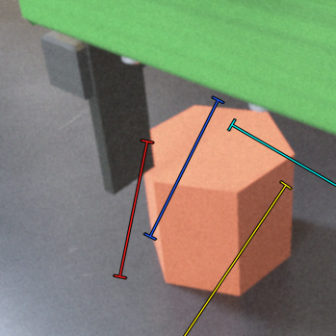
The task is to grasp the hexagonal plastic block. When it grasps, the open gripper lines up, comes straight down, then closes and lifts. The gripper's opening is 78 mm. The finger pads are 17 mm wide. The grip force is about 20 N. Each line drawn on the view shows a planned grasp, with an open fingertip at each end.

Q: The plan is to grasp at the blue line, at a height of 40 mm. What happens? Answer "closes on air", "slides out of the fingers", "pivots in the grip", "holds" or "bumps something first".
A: holds
